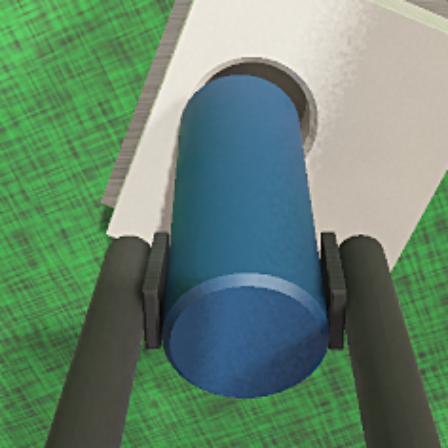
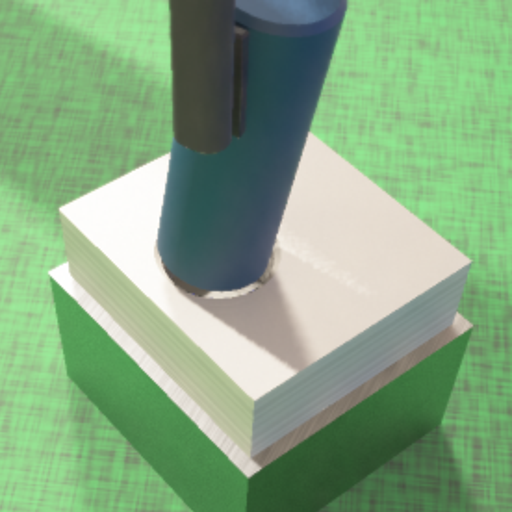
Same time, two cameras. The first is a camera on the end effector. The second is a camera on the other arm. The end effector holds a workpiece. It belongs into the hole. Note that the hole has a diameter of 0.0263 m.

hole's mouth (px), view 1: (251,122)
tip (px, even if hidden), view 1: (239,126)
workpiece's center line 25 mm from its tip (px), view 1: (241,190)
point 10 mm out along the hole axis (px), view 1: (251,138)
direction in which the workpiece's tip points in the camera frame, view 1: [0.00, -0.57, 0.82]
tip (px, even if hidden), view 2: (212,250)
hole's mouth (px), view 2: (217,251)
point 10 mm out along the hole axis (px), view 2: (218,218)
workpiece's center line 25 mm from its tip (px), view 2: (232,168)
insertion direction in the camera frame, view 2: [-0.04, 0.53, 0.85]
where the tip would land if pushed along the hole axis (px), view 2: (212,258)
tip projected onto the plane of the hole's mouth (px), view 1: (239,122)
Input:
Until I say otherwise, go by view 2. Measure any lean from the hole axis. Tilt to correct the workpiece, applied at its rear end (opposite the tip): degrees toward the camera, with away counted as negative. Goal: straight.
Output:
-3°
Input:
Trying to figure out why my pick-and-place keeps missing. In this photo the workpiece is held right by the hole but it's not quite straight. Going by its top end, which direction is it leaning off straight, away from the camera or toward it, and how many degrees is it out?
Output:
Toward the camera, 3°
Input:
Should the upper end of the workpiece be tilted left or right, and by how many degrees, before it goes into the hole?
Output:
Left, 9 degrees
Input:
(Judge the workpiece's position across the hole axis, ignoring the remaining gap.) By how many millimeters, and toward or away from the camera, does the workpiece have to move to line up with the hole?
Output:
2 mm away from the camera.
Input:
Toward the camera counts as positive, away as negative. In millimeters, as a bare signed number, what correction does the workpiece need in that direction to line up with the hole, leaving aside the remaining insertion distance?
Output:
-2
